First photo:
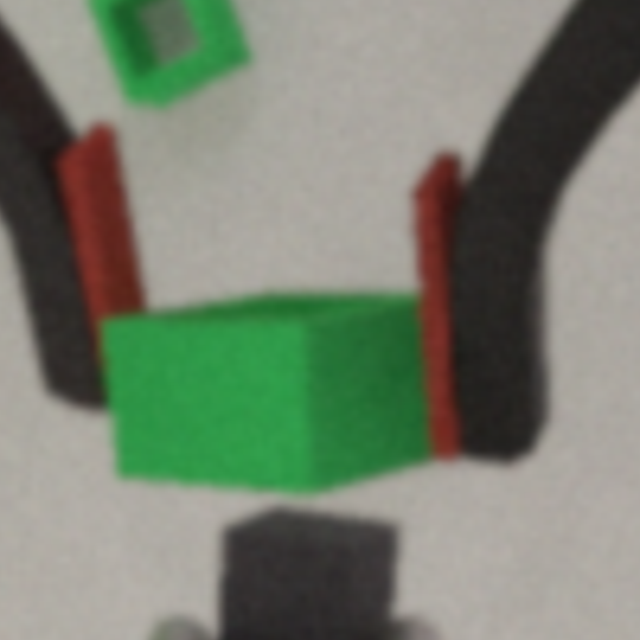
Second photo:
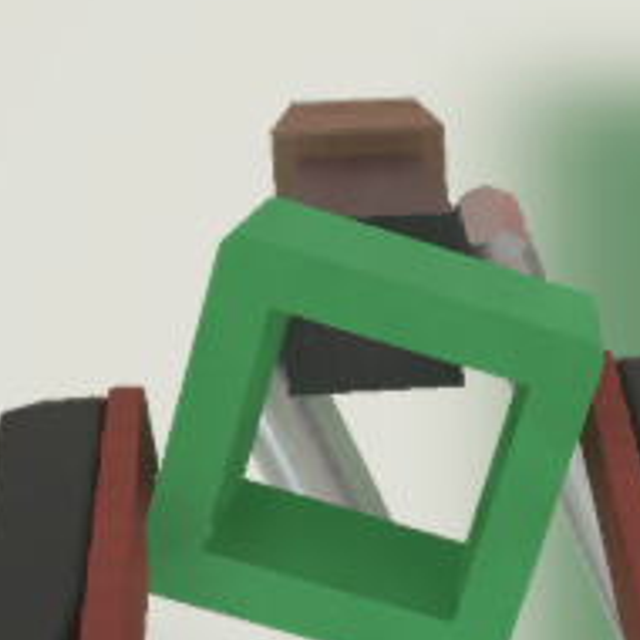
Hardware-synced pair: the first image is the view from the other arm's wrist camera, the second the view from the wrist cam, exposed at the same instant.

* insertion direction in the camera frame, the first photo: [-0.07, 0.96, 0.26]
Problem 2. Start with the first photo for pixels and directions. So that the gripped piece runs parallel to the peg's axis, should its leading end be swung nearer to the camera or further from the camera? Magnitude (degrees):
0°
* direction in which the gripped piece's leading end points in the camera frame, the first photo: [0.06, 0.96, 0.26]
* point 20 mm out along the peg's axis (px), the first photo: [327, 312]
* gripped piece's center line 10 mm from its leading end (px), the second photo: [371, 449]
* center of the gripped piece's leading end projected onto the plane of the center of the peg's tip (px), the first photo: [294, 536]
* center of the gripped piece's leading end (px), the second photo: [386, 405]
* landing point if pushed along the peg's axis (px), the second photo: [384, 385]
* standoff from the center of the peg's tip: 6.8 mm
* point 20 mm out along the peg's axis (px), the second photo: [377, 359]
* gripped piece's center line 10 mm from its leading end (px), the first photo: [290, 353]
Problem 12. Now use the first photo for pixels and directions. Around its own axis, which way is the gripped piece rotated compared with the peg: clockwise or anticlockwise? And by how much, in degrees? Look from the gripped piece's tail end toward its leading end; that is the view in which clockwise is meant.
clockwise, 19°
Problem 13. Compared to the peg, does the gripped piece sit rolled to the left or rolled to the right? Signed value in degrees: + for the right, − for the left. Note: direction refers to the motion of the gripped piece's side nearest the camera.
-19
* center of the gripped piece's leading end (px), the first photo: [299, 463]
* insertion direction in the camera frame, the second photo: [-0.14, -0.23, 0.96]
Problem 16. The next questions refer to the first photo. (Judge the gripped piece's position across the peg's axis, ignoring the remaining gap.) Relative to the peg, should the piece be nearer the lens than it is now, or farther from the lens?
Farther
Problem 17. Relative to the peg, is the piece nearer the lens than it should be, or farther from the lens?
Nearer
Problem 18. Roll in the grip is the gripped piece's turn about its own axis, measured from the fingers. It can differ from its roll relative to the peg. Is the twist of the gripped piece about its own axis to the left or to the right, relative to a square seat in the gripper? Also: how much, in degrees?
left, 20°
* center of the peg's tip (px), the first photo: [313, 524]
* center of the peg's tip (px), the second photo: [372, 305]
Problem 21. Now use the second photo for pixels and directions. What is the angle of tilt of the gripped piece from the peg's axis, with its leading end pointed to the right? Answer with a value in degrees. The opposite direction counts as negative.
7
